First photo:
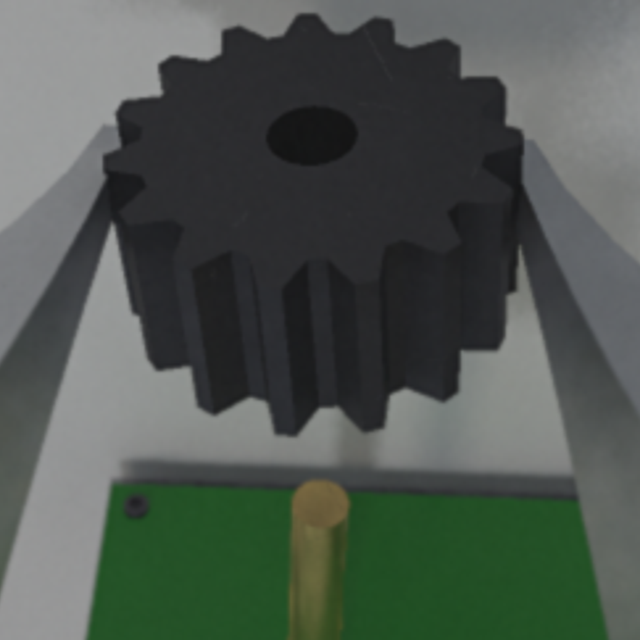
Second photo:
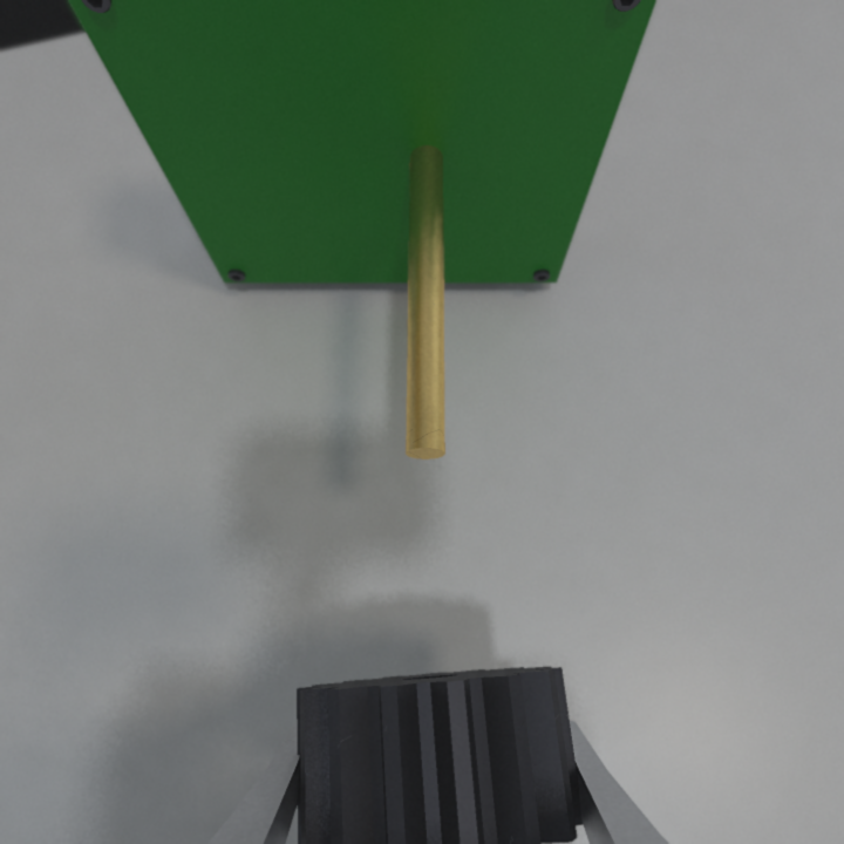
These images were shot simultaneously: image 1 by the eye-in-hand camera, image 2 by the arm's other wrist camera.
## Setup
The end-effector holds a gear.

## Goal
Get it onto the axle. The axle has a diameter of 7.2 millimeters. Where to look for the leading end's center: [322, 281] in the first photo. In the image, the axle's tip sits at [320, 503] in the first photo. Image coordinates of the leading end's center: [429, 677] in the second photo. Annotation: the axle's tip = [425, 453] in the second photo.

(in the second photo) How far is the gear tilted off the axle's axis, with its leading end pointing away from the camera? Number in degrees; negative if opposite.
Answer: 0
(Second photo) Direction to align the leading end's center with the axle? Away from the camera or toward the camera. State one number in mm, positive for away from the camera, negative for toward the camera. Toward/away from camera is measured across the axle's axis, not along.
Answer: -2.8
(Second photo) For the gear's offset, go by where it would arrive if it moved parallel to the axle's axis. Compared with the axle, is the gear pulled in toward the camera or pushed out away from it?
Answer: Pushed out
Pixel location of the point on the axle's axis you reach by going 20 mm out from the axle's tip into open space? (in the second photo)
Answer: [424, 565]
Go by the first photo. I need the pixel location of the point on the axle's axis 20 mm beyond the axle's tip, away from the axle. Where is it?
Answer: [325, 402]
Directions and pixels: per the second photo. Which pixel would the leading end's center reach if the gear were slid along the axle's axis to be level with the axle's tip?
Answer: [429, 458]
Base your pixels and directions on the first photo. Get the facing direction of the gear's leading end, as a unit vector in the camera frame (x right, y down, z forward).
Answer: [0.06, 0.78, 0.62]
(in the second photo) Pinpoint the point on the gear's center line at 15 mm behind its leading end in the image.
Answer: [437, 779]
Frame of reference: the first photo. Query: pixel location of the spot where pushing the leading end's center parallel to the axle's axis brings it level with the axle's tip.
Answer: [314, 484]
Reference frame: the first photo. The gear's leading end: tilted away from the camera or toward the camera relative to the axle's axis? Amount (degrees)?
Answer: 0°
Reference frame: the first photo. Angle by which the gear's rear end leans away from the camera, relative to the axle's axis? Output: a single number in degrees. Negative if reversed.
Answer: 0
